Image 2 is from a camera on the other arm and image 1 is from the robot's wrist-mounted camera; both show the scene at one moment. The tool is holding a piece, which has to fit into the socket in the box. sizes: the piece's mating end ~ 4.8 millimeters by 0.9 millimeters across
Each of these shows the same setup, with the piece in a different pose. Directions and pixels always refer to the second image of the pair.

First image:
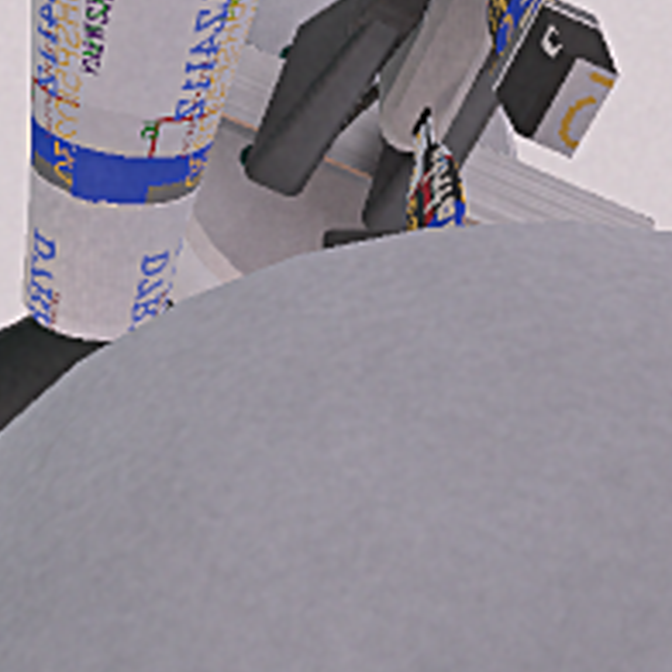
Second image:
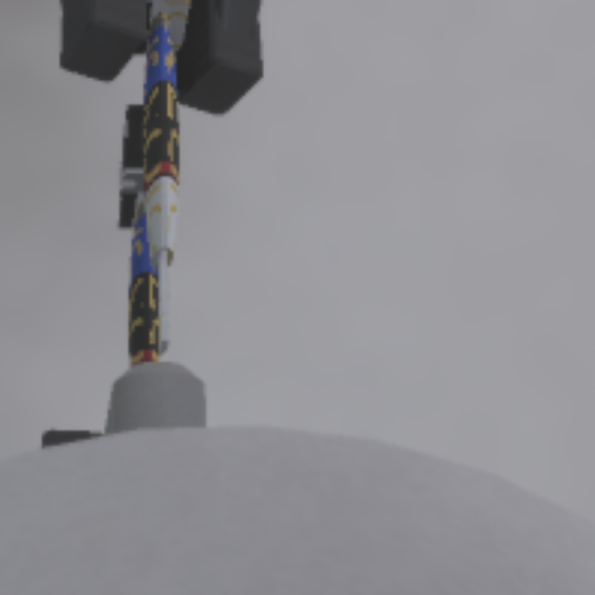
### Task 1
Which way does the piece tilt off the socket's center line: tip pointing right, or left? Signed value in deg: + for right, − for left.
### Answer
0

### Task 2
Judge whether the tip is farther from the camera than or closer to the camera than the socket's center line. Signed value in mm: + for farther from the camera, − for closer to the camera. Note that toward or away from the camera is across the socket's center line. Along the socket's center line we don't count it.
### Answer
0

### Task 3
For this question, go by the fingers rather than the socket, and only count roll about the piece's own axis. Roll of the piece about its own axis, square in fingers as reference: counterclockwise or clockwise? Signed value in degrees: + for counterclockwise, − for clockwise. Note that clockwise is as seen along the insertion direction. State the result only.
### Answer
-24

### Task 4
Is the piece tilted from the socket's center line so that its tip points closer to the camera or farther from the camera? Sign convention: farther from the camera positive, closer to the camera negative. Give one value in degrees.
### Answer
0

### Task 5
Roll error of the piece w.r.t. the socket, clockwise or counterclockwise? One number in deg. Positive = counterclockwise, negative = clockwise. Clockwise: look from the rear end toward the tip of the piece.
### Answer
0

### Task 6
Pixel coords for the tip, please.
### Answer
(163, 347)

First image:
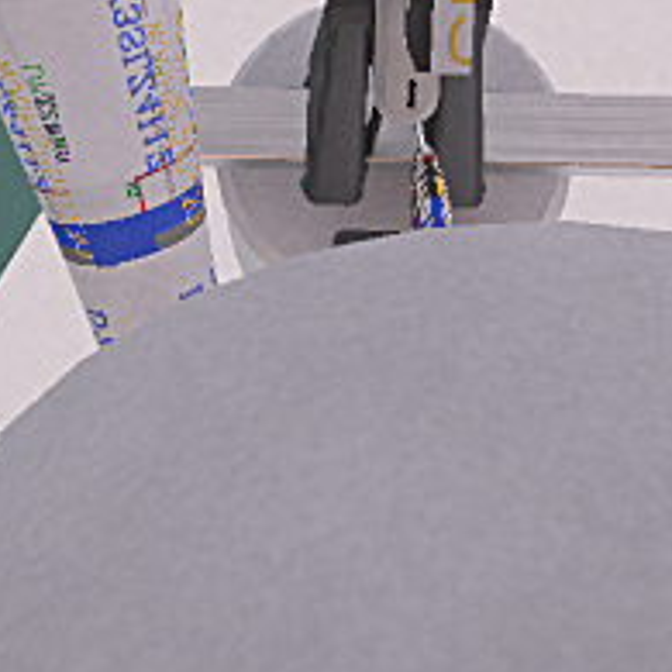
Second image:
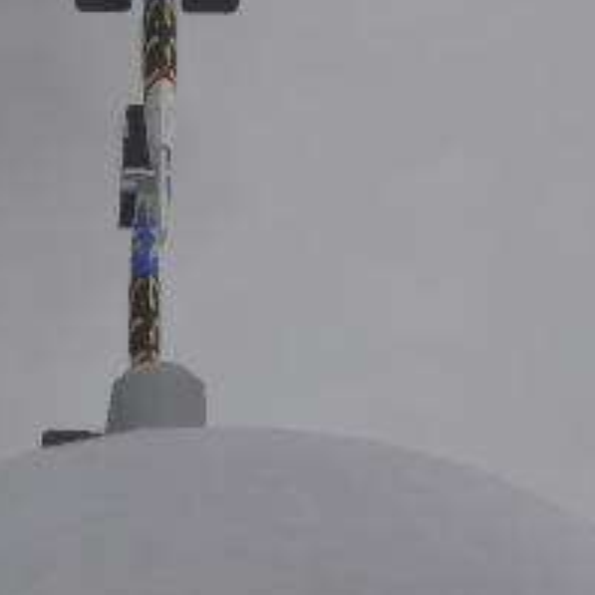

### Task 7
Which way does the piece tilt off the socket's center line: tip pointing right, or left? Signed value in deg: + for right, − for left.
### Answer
0

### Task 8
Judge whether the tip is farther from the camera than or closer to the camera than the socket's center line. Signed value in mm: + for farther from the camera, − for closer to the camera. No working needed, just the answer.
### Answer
0

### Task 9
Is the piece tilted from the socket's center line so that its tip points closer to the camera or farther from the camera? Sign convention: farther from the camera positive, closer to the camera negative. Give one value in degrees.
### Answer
0

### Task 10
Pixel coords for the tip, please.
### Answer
(162, 238)

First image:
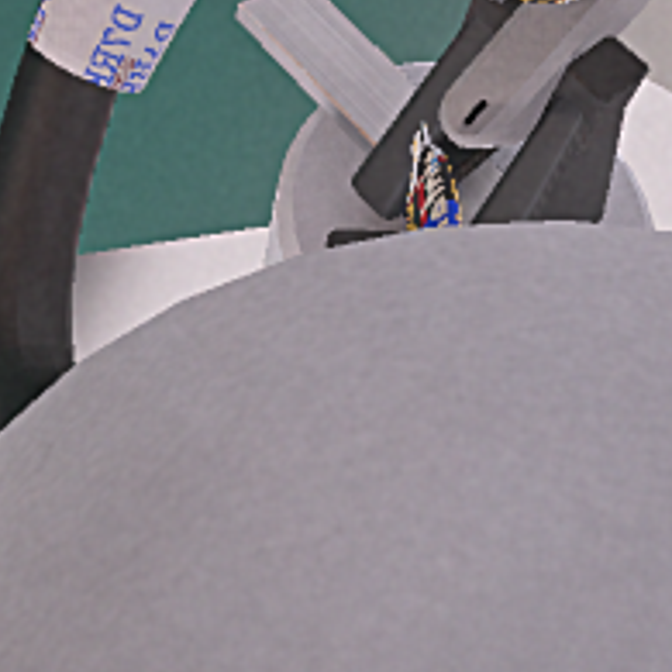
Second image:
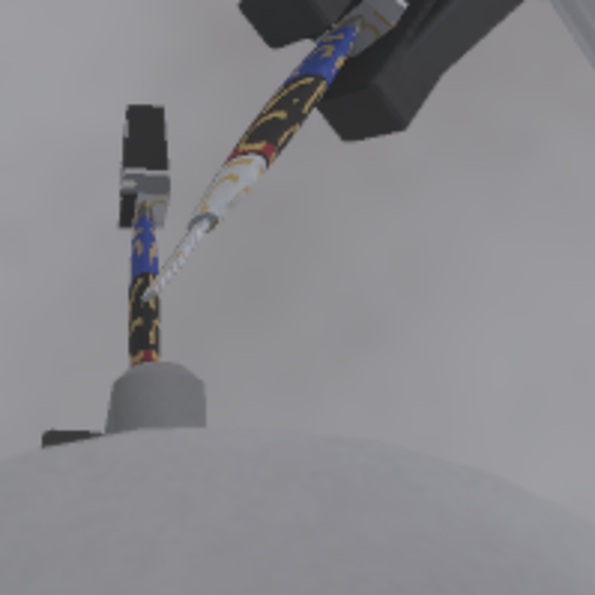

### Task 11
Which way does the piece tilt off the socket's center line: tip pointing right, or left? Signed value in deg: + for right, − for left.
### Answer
-33

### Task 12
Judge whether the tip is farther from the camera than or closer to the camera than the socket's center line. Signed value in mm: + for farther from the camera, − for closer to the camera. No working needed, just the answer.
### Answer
-7

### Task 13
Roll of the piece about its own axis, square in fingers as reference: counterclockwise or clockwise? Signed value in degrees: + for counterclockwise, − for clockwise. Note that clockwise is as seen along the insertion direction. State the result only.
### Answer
-16

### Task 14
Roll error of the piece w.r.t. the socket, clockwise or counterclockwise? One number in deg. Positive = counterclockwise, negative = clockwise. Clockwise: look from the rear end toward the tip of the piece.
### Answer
20

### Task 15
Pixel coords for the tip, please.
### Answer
(149, 296)

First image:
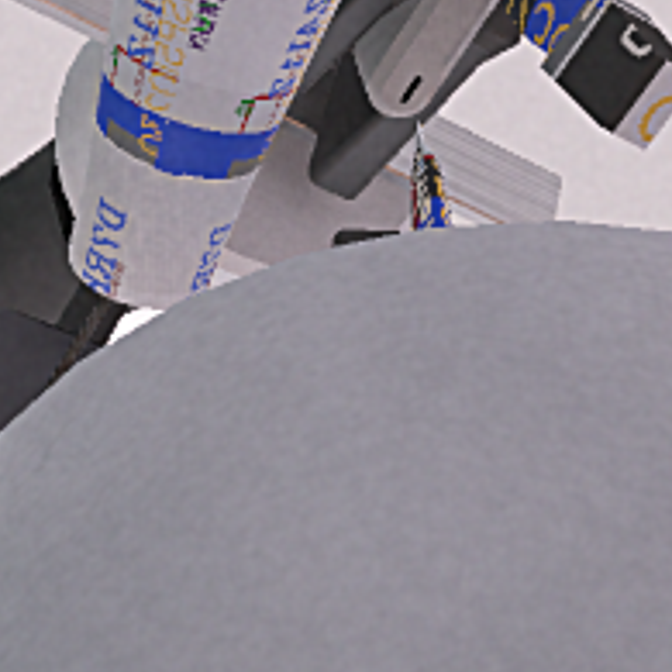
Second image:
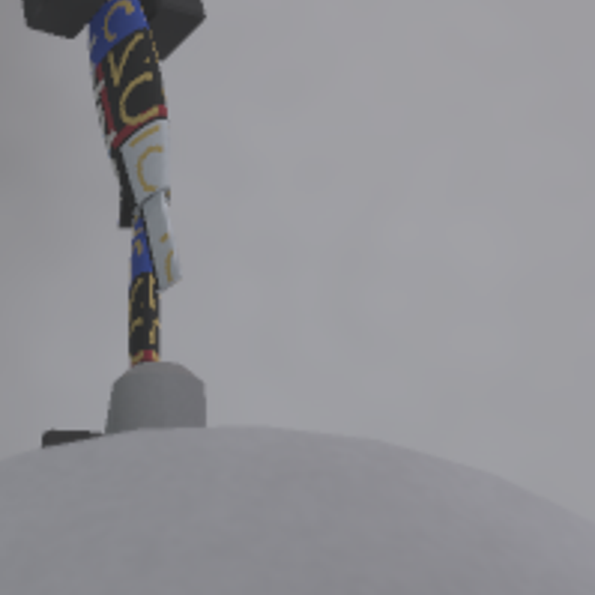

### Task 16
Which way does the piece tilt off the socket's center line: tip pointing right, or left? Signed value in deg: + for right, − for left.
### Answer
10

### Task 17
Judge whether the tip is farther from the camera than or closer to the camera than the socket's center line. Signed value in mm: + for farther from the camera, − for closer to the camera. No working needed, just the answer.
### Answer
-3

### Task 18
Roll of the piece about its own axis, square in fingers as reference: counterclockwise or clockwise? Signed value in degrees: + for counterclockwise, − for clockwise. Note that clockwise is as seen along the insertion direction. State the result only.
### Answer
0

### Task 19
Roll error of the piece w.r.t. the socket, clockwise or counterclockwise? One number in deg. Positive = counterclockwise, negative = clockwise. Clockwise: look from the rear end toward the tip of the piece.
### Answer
30

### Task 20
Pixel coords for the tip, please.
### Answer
(170, 284)

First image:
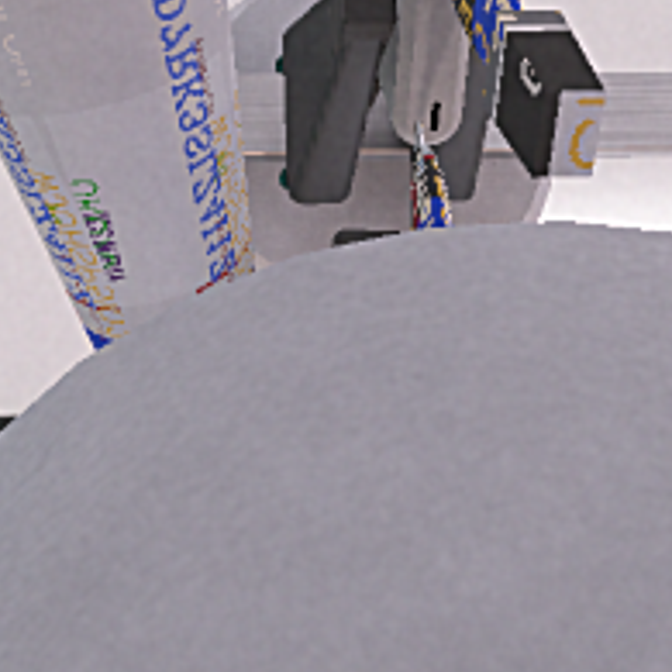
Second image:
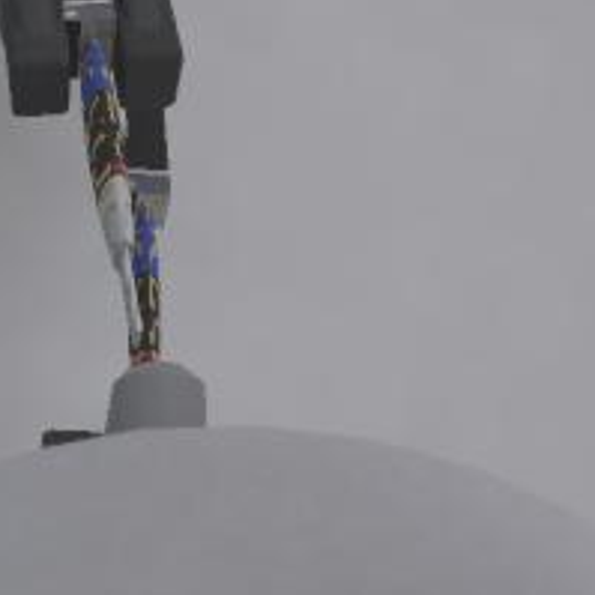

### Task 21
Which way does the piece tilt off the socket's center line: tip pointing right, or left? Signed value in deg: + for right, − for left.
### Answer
8

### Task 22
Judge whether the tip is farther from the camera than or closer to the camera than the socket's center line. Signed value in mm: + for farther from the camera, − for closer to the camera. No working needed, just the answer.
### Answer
-2

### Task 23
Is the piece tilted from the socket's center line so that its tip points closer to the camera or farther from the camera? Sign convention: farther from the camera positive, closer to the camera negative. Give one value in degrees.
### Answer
-6

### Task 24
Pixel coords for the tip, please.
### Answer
(137, 339)
